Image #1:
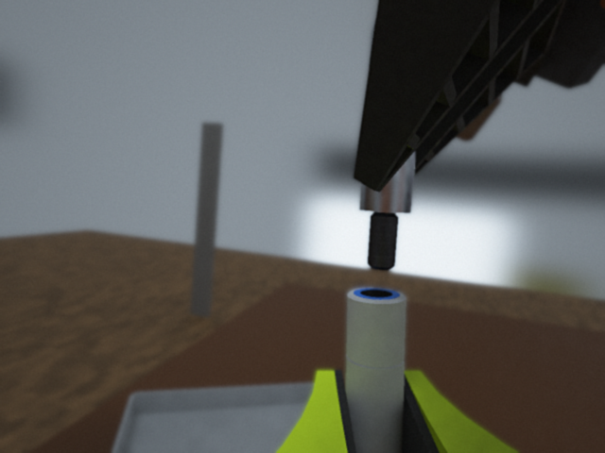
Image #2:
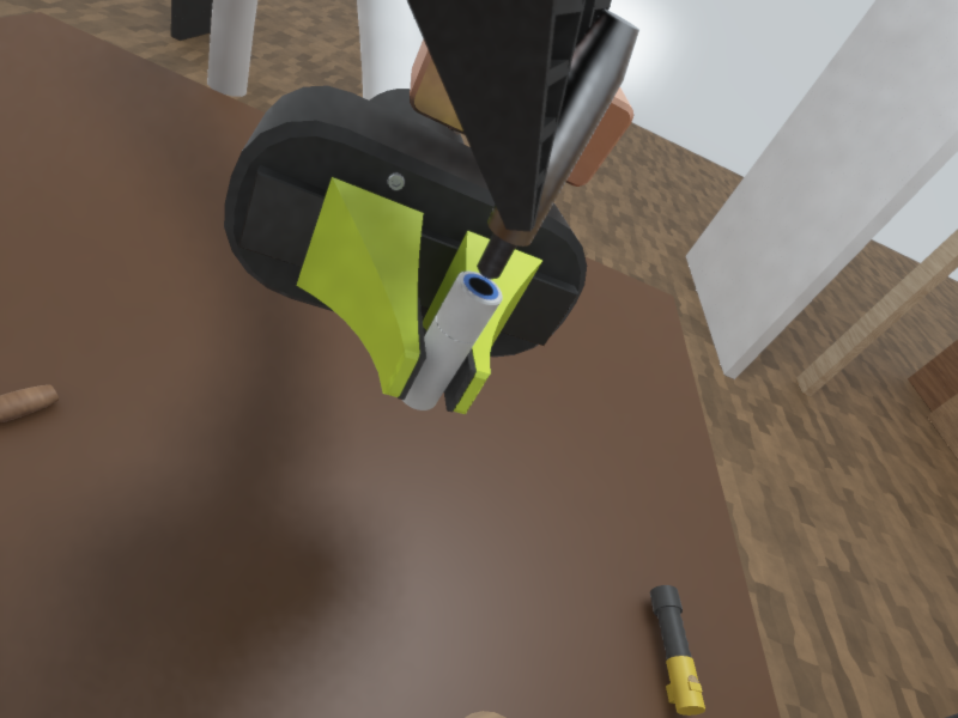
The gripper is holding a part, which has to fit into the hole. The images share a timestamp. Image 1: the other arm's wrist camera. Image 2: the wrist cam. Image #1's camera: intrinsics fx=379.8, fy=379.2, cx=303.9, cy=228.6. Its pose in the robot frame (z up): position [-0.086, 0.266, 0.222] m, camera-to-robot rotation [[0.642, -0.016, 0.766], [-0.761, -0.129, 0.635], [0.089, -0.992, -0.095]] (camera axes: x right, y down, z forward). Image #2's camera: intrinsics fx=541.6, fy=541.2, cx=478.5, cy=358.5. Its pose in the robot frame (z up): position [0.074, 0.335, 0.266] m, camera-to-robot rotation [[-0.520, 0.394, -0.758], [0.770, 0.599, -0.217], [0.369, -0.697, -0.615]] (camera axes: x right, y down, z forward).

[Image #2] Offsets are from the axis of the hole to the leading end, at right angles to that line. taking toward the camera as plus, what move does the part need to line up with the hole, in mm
-1.7 mm
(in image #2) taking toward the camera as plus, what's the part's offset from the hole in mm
+1.7 mm
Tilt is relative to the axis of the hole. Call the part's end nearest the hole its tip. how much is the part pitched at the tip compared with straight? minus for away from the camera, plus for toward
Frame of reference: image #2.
-1.8°
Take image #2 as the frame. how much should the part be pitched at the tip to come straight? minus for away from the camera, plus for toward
+1.8°
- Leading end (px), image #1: (380, 269)
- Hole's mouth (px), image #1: (376, 293)
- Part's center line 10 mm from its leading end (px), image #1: (384, 217)
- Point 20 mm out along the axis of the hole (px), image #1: (378, 187)
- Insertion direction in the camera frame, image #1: [-0.01, 1.00, 0.09]
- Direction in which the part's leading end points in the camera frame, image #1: [-0.05, 1.00, 0.08]
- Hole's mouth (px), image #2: (481, 286)
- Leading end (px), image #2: (487, 273)
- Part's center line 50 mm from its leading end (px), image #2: (619, 25)
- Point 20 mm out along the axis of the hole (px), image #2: (526, 210)
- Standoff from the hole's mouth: 0.45 cm
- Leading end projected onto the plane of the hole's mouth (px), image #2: (477, 289)
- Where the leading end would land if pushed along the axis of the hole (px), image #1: (380, 291)
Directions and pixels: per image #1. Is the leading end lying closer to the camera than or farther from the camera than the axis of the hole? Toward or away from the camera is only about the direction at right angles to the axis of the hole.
Farther
